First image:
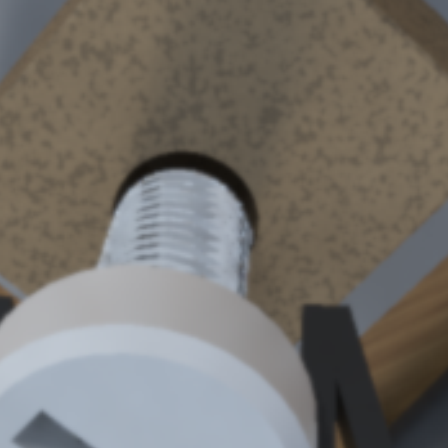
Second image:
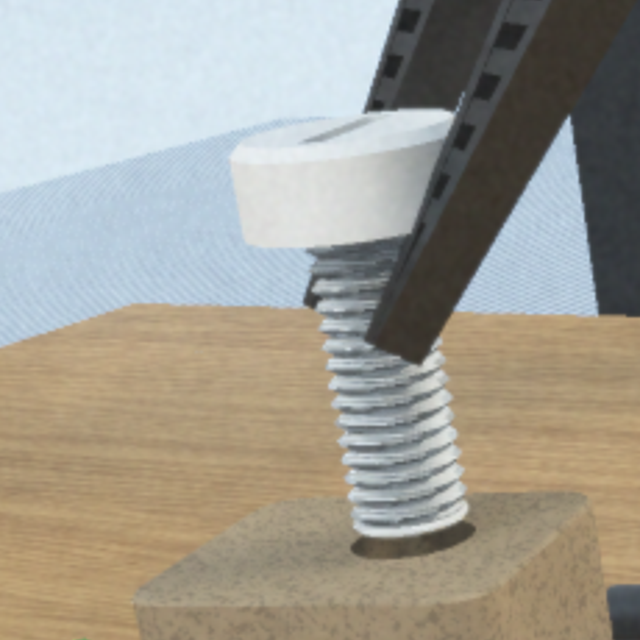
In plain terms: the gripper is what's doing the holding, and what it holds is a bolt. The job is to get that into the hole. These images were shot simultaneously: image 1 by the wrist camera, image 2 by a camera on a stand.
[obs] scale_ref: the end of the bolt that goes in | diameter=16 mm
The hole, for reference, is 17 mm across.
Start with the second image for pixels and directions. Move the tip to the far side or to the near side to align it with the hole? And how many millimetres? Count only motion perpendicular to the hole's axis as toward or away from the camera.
0.1 mm to the far side

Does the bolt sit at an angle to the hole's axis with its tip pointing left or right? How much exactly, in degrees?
0°
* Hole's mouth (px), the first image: (185, 221)
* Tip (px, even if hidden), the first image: (182, 232)
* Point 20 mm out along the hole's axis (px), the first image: (169, 298)
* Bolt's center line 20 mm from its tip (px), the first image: (166, 313)
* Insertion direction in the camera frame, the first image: [0.03, -0.52, 0.85]
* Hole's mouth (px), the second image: (412, 538)
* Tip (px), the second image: (412, 520)
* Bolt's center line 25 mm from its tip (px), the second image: (381, 339)
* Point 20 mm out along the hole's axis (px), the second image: (388, 395)
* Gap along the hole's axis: 2.5 mm
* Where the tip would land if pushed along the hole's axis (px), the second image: (415, 538)
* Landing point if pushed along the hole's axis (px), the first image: (184, 223)
